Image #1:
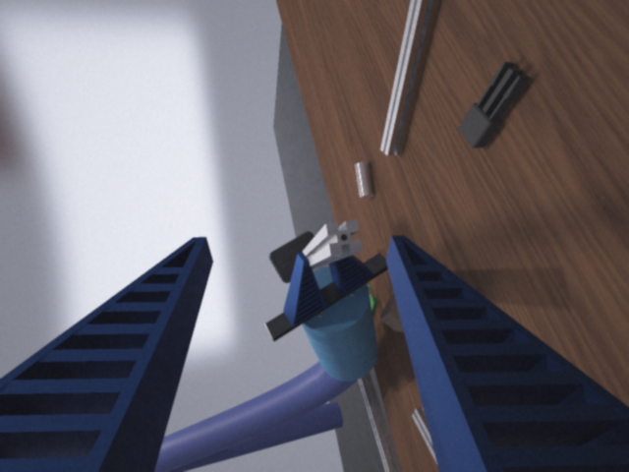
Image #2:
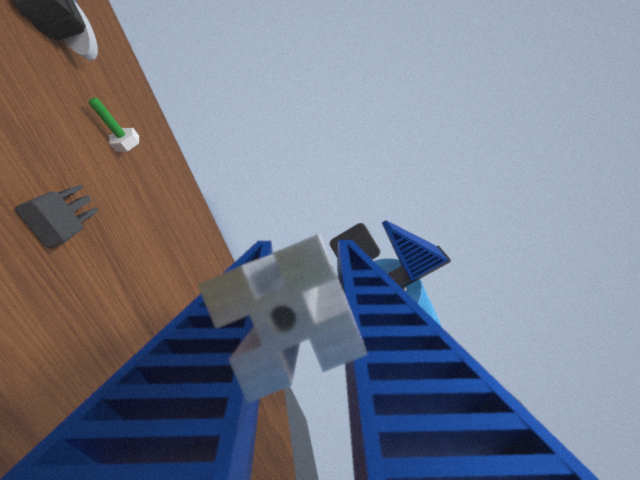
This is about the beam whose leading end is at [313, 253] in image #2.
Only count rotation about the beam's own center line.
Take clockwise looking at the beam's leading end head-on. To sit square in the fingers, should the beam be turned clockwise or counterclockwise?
Counterclockwise
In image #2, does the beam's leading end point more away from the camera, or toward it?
Away
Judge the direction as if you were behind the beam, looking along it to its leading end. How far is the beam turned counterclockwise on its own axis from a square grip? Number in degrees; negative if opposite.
22
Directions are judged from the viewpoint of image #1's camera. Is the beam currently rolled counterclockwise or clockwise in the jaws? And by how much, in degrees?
Clockwise, 22 degrees
